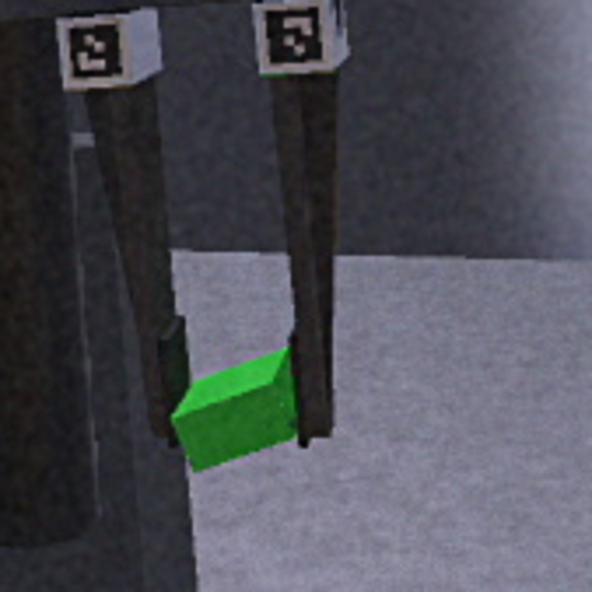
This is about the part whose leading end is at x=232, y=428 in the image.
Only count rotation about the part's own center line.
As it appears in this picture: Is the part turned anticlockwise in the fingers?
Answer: Yes
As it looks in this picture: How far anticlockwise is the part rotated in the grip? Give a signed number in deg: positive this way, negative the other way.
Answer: 18
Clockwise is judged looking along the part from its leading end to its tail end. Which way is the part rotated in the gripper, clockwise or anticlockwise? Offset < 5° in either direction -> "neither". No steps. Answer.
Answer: Anticlockwise
